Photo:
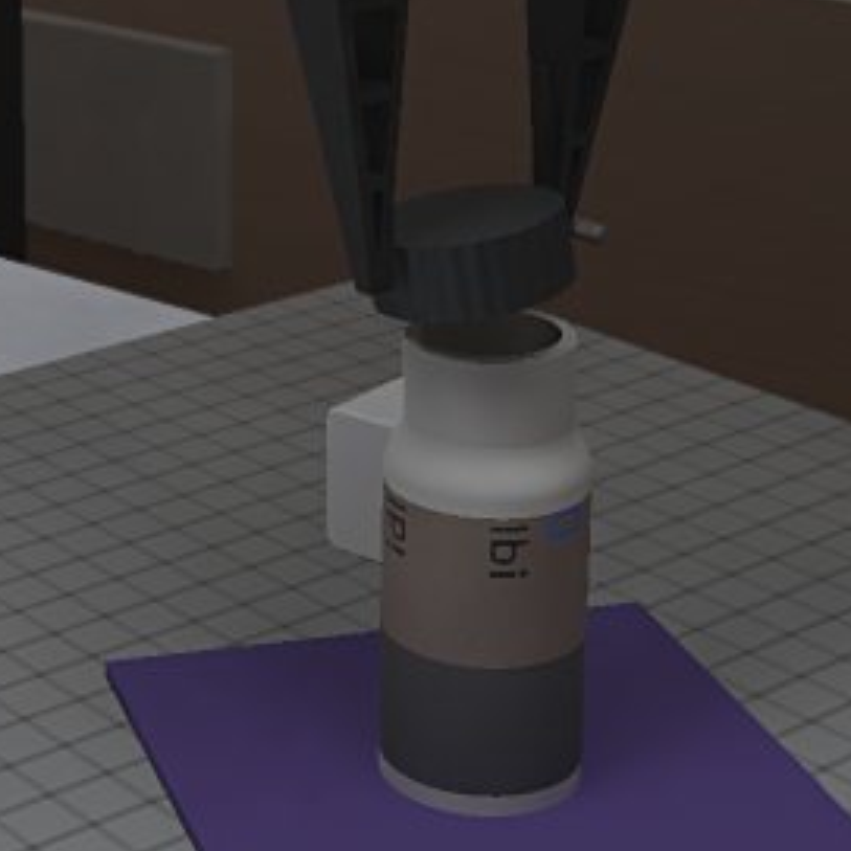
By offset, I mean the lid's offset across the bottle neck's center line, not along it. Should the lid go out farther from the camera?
Yes
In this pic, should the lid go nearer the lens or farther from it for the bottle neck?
Farther
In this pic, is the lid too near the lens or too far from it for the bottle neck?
Too near
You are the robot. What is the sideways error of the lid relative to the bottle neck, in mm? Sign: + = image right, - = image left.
-3.3 mm
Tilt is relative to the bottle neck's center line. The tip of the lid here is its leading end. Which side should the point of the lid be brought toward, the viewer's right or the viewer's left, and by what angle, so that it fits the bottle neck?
The viewer's left, 10°
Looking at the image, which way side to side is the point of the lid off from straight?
Right
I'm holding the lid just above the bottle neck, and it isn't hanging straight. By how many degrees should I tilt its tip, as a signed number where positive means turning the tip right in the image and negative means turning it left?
-10°
